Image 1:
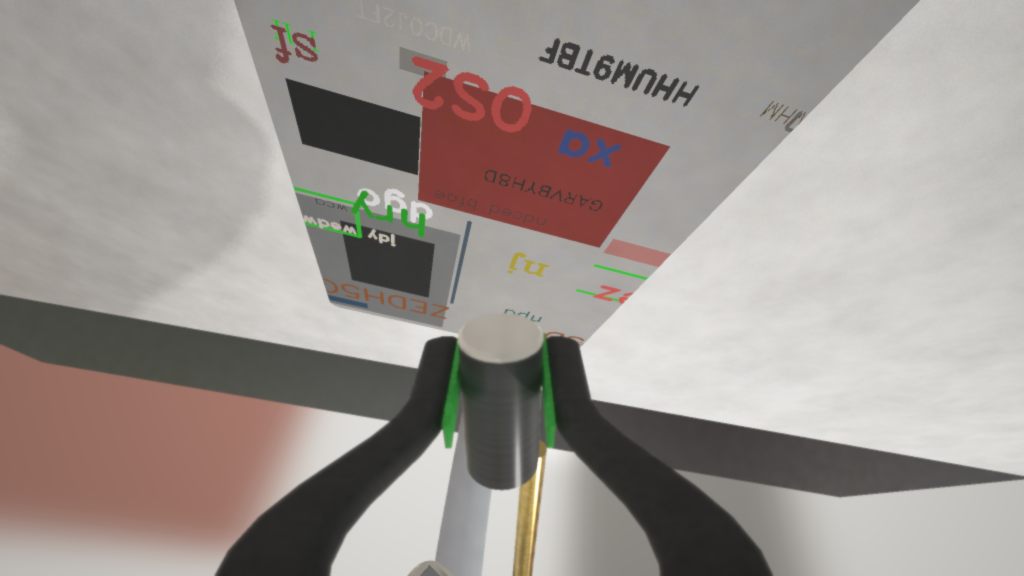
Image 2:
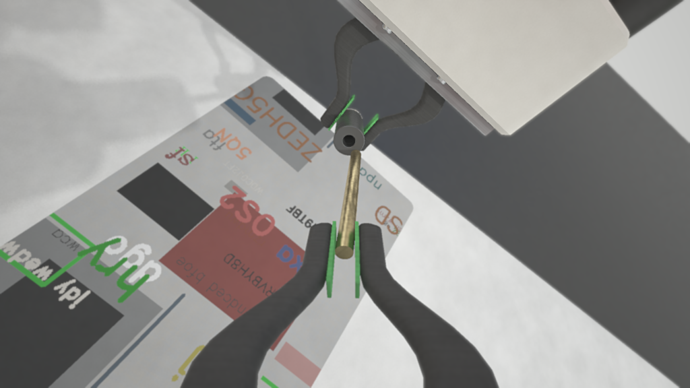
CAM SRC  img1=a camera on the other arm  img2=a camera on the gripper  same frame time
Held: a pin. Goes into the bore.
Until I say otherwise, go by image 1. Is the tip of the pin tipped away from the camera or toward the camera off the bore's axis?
Toward
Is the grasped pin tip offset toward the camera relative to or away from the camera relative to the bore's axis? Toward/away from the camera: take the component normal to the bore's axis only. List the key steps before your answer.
Image 1: tip at (534, 448), bore at (502, 459)
Image 2: tip at (356, 154), bore at (348, 141)
Let g be the gap along the axis, d the offset away from image 1's camera, and s the offset to the right in image 1
s ≈ 7.4 mm
In image 1 it looks -2.3 mm out along the axis: 0.67 g - 0.74 d + 0.04 s = -2.3
In image 2 it looks 6.9 mm out along the axis: 0.36 g + 0.78 d + 0.52 s = 6.9
Solving: g = 0.3 mm, d = 3.8 mm
=> Away
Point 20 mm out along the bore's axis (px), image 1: (503, 518)
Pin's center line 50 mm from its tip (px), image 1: (522, 571)
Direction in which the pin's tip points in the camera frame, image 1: [0.04, -0.90, -0.44]
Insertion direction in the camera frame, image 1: [0.00, -0.91, -0.41]
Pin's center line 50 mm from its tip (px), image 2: (349, 209)
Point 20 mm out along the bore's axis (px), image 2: (348, 157)
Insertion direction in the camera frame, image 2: [0.03, -0.54, 0.84]
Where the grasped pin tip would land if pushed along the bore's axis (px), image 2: (356, 154)
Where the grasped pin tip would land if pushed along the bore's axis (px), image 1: (534, 447)
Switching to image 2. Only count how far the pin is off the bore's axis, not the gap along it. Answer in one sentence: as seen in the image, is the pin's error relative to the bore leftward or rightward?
Its error is rightward.
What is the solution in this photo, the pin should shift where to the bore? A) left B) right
A
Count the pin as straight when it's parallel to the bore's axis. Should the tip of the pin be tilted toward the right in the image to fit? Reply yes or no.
no
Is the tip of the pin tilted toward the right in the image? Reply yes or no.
yes
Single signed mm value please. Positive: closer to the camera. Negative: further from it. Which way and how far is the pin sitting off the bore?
-7.4
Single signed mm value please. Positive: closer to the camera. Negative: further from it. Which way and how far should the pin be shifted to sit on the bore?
7.4
